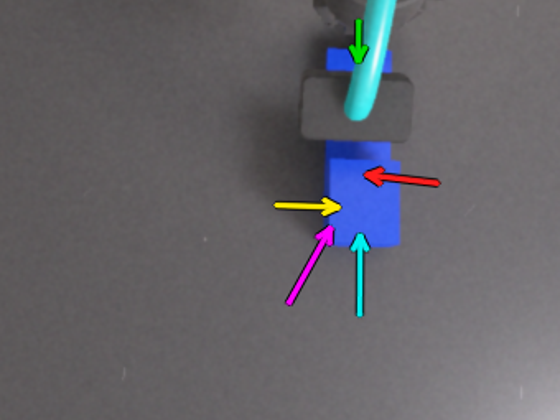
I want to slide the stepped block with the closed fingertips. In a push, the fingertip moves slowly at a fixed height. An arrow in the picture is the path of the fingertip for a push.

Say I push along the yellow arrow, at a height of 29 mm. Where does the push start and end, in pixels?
From (276, 205) to (337, 207)

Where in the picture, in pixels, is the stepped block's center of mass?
(359, 176)

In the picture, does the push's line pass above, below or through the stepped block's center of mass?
Below it

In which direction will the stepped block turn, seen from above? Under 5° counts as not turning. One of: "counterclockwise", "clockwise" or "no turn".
counterclockwise
